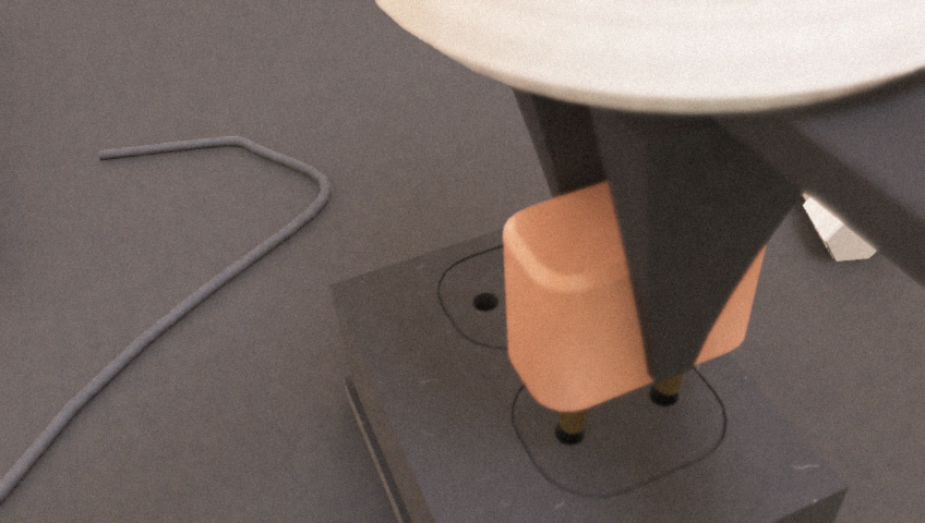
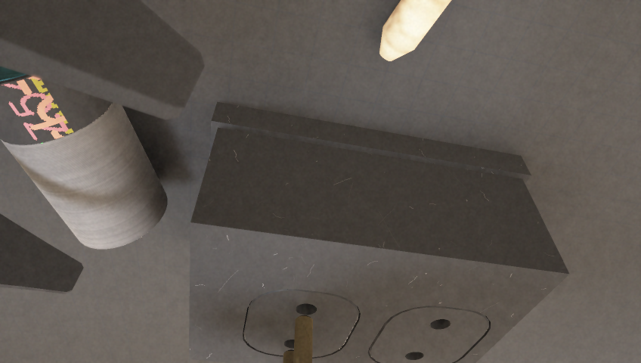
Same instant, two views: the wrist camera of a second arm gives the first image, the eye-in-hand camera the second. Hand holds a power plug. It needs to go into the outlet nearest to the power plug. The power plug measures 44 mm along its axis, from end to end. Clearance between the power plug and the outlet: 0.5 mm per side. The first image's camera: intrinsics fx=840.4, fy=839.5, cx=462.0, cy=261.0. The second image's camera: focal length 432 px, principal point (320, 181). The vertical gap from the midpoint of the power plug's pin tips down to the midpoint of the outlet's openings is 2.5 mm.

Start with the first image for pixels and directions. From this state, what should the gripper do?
It's lined up and straight, so guide it straight in.
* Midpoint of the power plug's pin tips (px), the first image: (620, 405)
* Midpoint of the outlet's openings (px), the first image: (617, 413)
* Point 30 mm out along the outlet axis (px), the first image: (628, 291)
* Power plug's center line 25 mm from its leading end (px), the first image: (630, 304)
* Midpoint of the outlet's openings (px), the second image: (299, 327)
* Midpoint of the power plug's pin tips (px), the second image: (297, 336)
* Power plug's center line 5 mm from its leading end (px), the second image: (296, 355)
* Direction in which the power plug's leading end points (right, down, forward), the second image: [0.00, -0.69, 0.72]
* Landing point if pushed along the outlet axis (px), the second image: (297, 327)
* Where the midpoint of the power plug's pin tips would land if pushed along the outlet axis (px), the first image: (619, 414)
